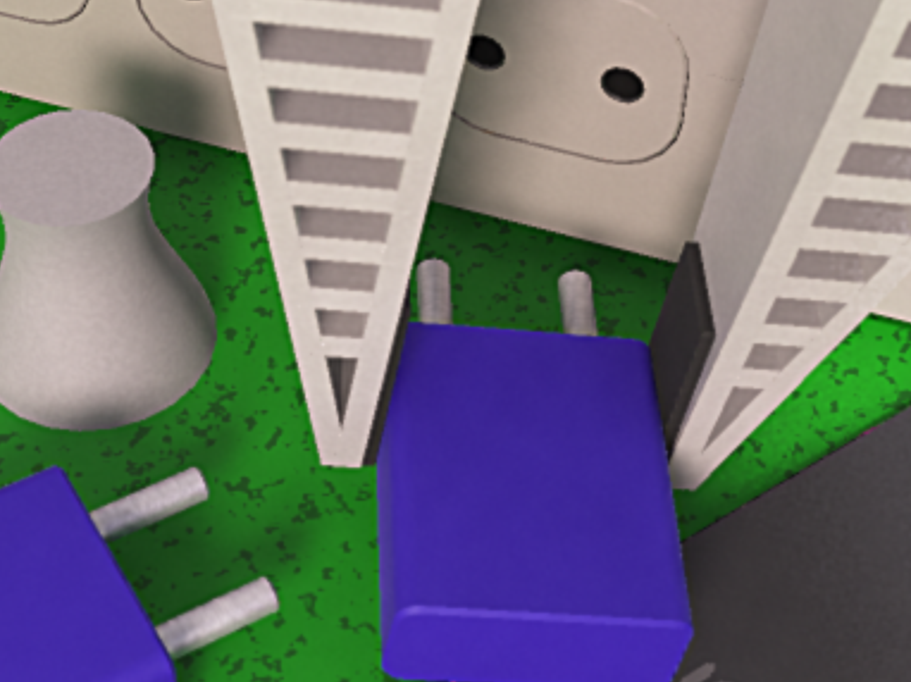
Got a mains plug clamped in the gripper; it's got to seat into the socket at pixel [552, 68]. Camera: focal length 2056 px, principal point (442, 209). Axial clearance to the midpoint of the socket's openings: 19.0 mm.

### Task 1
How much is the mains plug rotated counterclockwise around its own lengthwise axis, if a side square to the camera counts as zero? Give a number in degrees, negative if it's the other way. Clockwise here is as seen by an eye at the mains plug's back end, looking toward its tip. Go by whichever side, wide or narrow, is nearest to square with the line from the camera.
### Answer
-14
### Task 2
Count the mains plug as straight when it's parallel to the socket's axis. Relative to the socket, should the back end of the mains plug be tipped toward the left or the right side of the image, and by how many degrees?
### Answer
Toward the left side, 21 degrees
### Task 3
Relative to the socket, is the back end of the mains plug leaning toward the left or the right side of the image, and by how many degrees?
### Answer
Toward the right side, 21 degrees
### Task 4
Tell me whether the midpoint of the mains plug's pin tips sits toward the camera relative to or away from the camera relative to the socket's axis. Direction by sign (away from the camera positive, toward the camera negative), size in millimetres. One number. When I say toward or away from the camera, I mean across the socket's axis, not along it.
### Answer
+19.4
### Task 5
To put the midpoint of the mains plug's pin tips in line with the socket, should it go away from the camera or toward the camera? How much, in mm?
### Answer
toward, 19.4 mm
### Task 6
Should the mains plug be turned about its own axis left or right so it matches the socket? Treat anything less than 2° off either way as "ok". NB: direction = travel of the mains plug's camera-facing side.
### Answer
left
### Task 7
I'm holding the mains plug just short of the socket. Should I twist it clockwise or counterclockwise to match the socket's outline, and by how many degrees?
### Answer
Counterclockwise, 9 degrees.
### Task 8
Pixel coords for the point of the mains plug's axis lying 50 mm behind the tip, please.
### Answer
(531, 592)
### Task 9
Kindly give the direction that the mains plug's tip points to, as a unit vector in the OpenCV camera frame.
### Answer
[-0.04, -0.71, 0.70]
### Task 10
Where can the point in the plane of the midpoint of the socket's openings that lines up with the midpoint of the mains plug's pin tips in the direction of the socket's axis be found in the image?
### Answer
(546, 179)
